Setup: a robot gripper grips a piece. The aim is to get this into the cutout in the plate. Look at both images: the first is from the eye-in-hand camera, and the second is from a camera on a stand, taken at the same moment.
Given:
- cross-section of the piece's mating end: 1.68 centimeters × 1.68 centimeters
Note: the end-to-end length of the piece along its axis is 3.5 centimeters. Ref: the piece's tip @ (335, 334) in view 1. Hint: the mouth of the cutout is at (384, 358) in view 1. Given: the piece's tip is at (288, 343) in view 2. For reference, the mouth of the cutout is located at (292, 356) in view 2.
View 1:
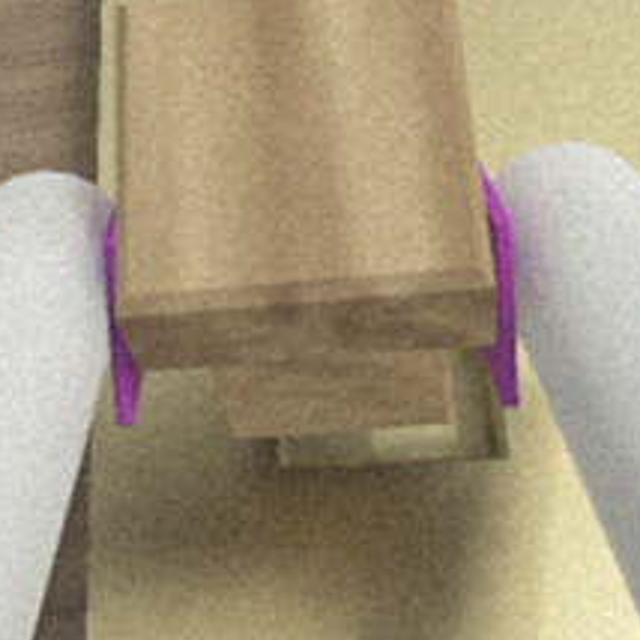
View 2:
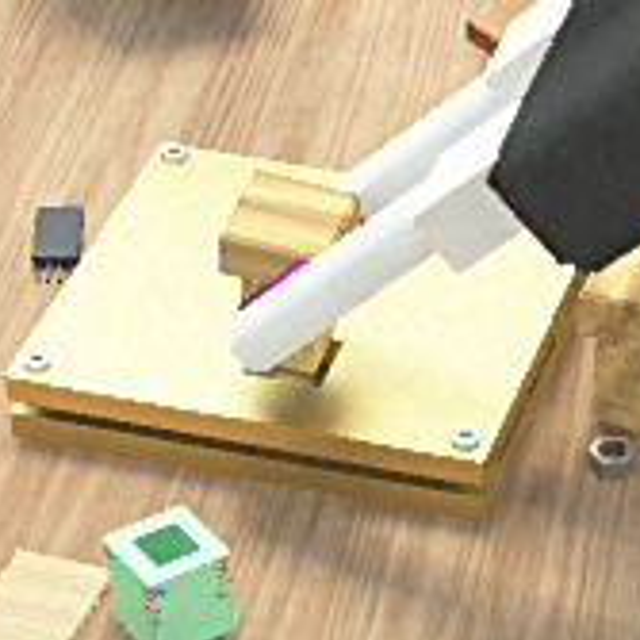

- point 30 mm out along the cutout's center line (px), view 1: (397, 164)
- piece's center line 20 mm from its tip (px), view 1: (312, 228)
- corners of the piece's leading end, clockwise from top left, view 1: (239, 256), (419, 241), (439, 418), (247, 432)
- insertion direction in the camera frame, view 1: [0.07, 0.63, 0.77]
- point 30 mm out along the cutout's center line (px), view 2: (286, 236)
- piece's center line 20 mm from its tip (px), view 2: (289, 270)
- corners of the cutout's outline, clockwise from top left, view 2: (267, 328), (341, 341), (317, 385), (242, 372)
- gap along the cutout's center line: 6.4 mm
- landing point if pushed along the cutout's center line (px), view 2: (290, 368)
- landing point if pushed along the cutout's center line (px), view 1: (334, 370)
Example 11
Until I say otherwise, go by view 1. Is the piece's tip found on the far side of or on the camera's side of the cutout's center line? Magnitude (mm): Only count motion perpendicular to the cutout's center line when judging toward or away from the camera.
1.5 mm to the camera's side
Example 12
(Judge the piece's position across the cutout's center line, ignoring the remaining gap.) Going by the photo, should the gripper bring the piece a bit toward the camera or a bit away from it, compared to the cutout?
A bit away from the camera, 1.5 mm.
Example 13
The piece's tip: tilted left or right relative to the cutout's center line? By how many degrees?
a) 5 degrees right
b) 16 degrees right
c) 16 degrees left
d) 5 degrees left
a
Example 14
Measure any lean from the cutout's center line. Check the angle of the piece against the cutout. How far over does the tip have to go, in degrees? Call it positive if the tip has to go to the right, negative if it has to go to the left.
-5°
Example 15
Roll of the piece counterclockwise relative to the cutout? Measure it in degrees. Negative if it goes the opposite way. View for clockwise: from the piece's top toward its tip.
0
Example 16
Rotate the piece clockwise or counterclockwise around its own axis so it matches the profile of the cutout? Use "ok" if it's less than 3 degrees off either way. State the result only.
ok
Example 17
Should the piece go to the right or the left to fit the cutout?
It should go to the right.
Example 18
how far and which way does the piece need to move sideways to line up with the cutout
4.1 mm right
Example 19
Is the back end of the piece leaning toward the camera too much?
Yes
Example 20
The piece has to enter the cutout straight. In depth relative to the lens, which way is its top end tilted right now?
Toward the lens
